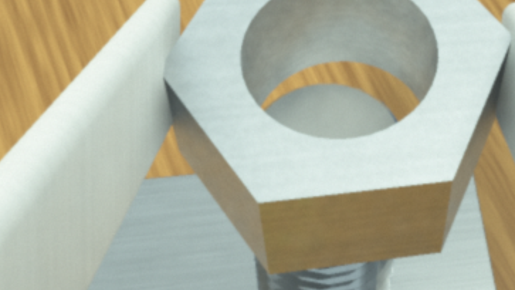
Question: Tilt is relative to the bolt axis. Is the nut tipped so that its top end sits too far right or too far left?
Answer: left
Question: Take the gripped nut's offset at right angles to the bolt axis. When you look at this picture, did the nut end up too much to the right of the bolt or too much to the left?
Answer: right
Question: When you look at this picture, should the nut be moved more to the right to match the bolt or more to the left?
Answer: left
